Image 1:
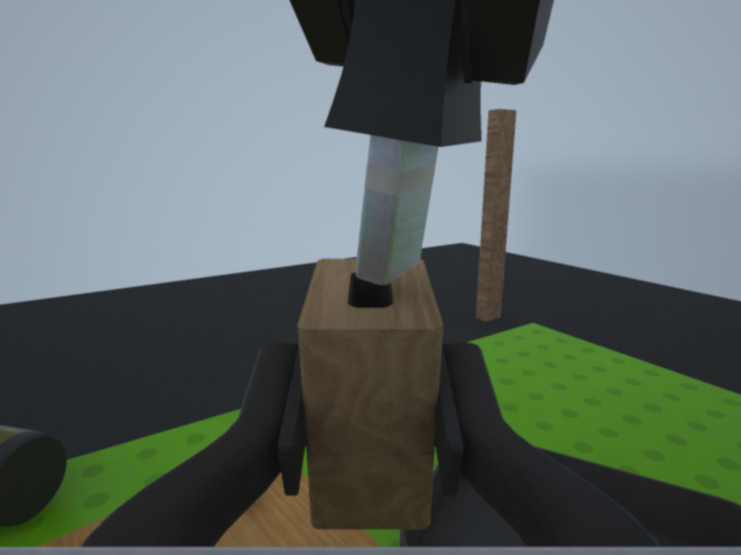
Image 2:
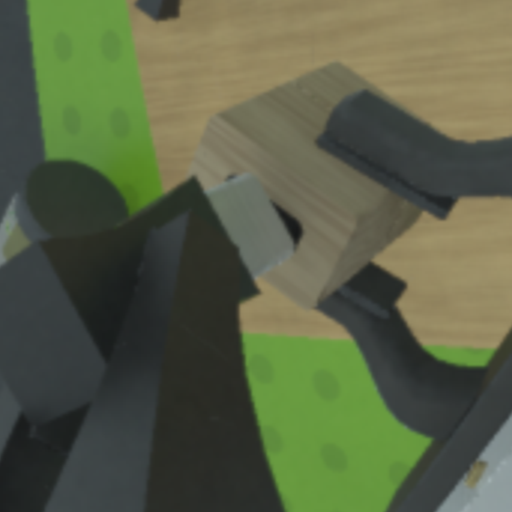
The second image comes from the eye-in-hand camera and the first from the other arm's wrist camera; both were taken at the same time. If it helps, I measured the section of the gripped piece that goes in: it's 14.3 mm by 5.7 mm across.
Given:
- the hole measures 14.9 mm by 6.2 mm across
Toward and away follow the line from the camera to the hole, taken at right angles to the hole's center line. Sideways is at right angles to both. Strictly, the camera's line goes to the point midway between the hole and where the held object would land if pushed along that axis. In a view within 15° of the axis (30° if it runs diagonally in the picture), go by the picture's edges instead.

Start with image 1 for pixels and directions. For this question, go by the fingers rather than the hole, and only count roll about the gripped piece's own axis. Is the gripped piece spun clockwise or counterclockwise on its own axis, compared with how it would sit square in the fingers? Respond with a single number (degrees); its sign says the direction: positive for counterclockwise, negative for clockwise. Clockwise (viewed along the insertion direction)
0
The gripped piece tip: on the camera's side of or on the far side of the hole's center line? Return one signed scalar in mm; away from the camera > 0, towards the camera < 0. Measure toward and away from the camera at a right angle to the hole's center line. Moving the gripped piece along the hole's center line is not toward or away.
-2.2
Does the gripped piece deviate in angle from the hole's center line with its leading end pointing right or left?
left
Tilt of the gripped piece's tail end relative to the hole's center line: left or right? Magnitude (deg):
7 deg right
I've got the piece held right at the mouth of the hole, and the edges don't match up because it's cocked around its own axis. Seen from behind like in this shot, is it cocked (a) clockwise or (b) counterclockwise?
a
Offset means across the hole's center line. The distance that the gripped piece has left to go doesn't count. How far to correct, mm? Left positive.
3.0 mm
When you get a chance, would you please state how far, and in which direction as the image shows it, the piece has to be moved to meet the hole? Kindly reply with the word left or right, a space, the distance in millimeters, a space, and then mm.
left 3.0 mm
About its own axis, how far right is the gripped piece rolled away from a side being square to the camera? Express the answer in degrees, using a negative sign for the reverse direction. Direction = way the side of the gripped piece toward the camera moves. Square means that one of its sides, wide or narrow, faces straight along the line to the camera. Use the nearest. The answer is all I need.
-23
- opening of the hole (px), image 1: x=370, y=287
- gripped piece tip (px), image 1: x=388, y=269
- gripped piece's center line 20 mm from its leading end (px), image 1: x=406, y=140
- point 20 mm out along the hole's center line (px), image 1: x=370, y=166
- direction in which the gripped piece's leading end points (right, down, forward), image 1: [-0.11, 0.92, 0.38]
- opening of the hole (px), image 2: x=260, y=214
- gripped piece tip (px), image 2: x=262, y=217
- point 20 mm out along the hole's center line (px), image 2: x=183, y=262
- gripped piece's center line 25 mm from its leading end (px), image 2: x=167, y=268
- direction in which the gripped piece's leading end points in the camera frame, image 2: [0.36, -0.24, 0.90]
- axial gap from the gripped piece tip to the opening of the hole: 4.2 mm
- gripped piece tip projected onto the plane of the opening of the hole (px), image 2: x=277, y=208
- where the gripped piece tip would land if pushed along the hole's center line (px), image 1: x=388, y=293
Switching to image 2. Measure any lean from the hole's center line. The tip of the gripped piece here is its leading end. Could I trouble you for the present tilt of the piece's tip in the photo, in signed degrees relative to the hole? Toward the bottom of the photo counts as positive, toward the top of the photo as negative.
+3°
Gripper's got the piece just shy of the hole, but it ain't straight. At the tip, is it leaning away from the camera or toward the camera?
Away
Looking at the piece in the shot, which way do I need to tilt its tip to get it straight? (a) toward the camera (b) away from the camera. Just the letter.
a
